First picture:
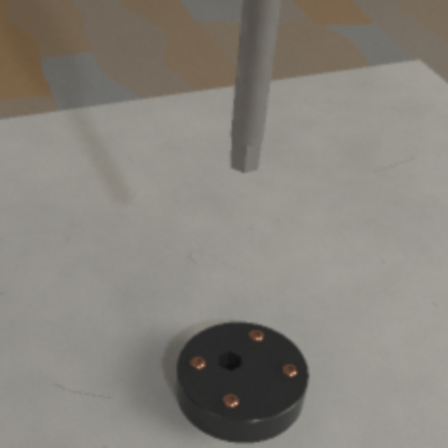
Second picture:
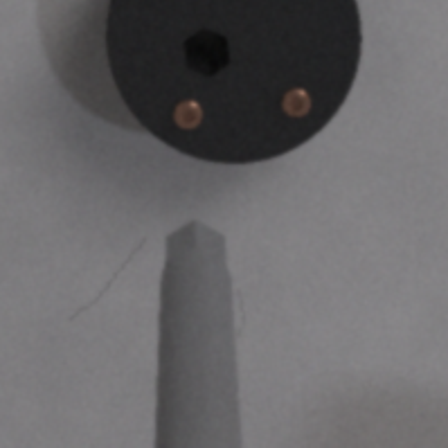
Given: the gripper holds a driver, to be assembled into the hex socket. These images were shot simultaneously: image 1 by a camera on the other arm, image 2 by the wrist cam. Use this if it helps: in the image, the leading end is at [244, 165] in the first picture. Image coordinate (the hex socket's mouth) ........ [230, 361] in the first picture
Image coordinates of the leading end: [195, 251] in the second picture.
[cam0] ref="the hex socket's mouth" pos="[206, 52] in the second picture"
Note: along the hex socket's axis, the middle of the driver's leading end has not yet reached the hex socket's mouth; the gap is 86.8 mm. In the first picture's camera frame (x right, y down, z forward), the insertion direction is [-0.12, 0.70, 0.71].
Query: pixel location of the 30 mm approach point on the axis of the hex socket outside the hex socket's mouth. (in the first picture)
[236, 304]

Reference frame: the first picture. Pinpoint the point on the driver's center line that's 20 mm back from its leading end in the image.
[250, 106]

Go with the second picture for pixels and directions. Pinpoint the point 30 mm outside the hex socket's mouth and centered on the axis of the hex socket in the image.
[208, 105]

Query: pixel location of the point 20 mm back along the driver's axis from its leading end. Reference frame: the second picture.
[196, 318]

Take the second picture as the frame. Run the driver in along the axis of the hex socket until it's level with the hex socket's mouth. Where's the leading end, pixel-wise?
[192, 59]

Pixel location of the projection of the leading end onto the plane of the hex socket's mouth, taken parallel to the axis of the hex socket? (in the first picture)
[223, 357]

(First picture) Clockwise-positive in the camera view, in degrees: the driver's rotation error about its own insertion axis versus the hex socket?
6°

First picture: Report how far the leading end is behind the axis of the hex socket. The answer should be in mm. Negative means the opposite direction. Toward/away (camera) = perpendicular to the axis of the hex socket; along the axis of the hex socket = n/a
1

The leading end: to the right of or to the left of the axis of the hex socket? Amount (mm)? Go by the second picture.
3 mm left

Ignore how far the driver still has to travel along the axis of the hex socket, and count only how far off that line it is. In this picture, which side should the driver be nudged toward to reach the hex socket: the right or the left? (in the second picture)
It should be nudged toward the right.
